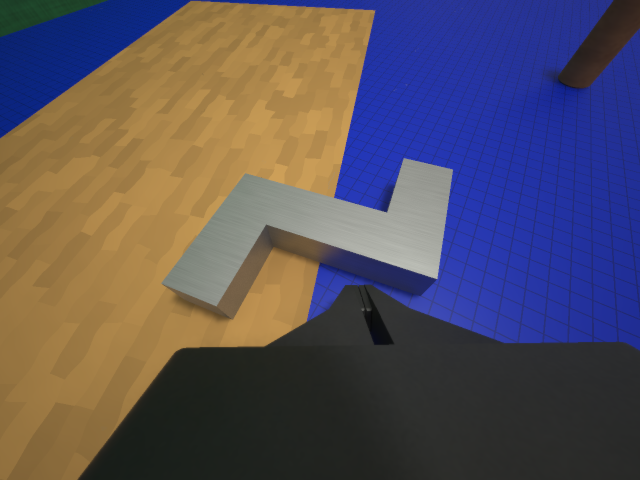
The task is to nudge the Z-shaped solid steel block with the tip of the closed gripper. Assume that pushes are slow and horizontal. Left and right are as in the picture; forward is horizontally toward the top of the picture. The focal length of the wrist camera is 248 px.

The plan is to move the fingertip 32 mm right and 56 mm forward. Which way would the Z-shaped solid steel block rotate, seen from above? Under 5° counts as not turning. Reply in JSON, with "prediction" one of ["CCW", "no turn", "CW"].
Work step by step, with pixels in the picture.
The push goes from (357, 294) to (410, 190).
In the picture, it goes mostly up.
The center of mass is at (327, 230). Projected to the push's height, it's at (327, 225).
The push's line passes right of the center of mass.
Pushing up, right of the center of mass, turns it counterclockwise.
Answer: {"prediction": "CCW"}

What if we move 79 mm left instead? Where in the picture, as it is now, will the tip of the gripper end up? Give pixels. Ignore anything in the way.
(161, 295)

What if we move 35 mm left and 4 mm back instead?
(269, 305)

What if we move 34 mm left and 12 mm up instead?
(266, 283)

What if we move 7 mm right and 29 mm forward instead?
(367, 233)

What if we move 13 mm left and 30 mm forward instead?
(323, 232)

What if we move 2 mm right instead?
(361, 294)

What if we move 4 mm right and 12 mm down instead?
(363, 304)
